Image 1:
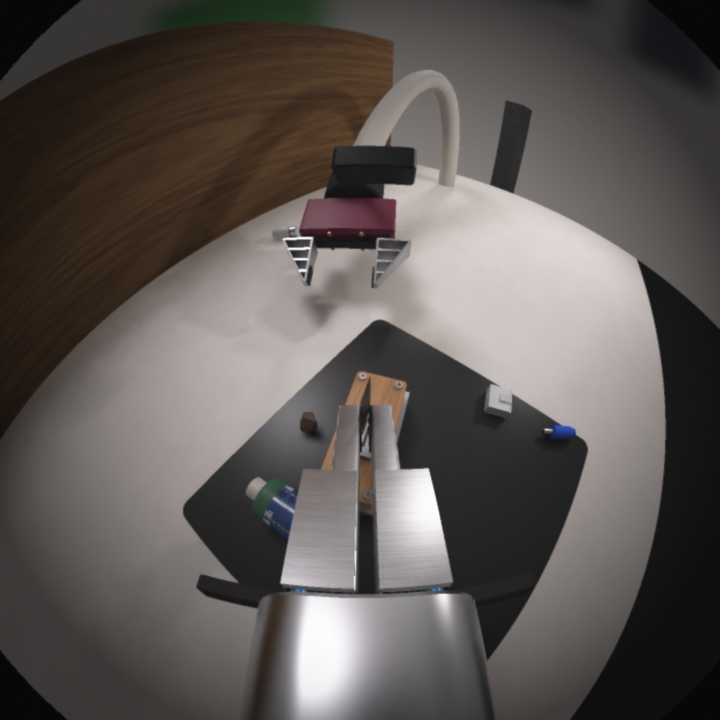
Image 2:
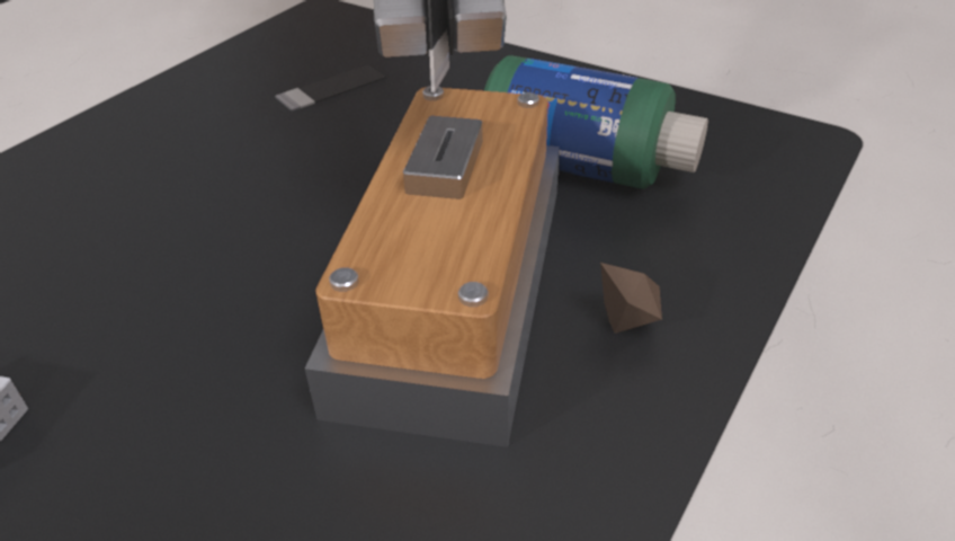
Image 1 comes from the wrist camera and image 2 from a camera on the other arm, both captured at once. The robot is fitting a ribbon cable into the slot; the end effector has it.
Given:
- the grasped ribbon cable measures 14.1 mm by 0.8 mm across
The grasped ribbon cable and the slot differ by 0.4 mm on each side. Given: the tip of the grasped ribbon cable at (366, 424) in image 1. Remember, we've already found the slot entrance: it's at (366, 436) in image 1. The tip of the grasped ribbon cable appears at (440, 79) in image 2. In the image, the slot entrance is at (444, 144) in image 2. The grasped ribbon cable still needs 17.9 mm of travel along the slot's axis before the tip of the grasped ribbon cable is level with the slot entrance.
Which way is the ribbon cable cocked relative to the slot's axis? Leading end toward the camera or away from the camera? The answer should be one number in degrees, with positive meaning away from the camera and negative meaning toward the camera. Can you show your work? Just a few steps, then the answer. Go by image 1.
If it were straight, the ribbon cable would be seen about 25° from end-on
It's seen about 22° from end-on
Its tail end leans 25 - 22 = 3° toward the camera, so its leading end points away from the camera
=> 3
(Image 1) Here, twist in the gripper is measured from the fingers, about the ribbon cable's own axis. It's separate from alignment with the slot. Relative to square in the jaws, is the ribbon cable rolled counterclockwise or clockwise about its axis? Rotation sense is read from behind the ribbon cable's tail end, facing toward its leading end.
clockwise
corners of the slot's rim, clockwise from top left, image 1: (368, 425), (370, 426), (364, 446), (361, 446)
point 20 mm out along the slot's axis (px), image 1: (366, 423)
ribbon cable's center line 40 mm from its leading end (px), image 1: (365, 392)
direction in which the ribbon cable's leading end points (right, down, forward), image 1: [0.02, 0.56, 0.83]
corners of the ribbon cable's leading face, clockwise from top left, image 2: (446, 67), (449, 67), (434, 92), (431, 91)
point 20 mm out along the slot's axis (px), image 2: (440, 70)
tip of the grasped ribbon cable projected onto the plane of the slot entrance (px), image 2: (444, 144)
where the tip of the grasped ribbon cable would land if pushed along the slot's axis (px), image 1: (366, 435)
